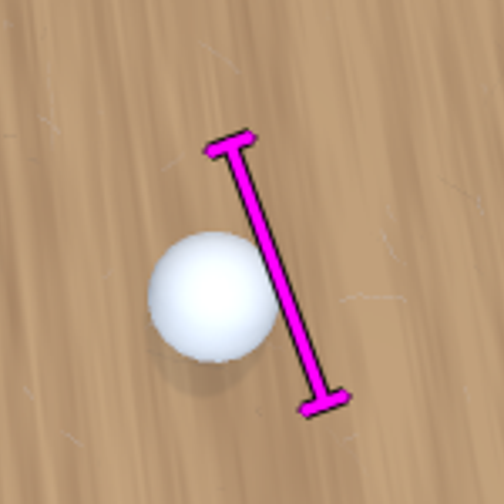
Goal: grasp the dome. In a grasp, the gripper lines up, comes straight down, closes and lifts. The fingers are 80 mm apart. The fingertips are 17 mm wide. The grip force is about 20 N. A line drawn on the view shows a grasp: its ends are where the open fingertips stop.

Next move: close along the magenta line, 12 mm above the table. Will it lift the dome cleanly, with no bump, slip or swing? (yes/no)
no
